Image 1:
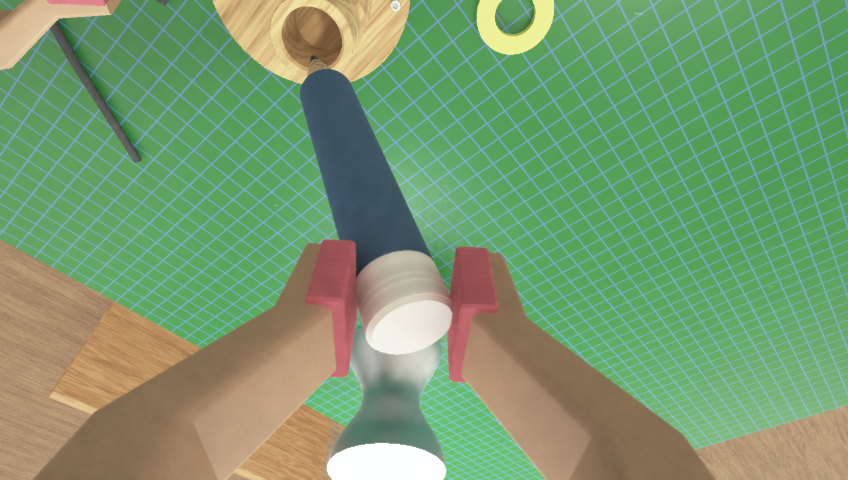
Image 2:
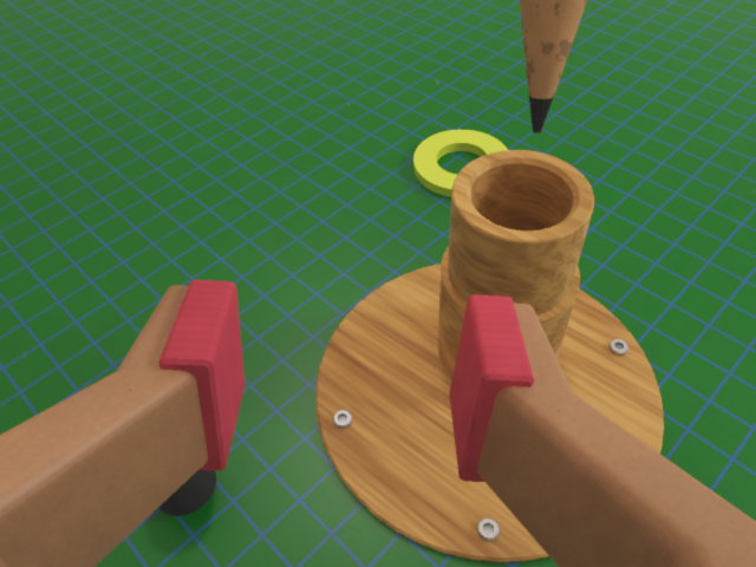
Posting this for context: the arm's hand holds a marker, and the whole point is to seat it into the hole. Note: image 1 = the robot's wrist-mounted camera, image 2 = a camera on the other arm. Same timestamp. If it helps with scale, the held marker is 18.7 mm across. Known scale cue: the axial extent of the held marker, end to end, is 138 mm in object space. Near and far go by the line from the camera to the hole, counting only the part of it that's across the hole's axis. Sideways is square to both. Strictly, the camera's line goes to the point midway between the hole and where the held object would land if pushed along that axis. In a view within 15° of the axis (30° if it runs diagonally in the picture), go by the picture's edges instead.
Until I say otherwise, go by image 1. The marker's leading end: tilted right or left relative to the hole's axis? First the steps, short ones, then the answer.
Leading end at [313, 57]
50 mm back along its center line: [335, 116]
If it were straight, that would be at [283, 110]
The difference has a component of 47.3 px right
At about 3.26 px/mm, that's 47.3 / 3.26 = 14.5 mm
Its back end leans asin(14.5 / 50) = 17° that way, so its leading end points left
=> left
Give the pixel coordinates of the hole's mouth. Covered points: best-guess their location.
[311, 39]
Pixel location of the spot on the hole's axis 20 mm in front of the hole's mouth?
[301, 55]
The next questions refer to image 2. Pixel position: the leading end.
[536, 131]
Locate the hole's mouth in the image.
[522, 192]
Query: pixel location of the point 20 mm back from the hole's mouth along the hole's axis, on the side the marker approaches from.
[533, 124]
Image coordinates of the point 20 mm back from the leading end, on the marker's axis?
[547, 42]
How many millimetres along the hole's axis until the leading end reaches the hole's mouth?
15.4 mm
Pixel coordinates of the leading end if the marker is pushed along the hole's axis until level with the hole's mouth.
[528, 182]
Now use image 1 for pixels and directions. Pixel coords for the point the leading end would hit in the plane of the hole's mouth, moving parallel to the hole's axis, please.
[320, 45]
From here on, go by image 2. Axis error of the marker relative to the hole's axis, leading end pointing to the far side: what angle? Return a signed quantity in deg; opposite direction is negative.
-19
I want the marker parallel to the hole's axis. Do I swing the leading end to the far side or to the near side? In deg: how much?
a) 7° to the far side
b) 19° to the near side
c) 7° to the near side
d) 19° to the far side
d
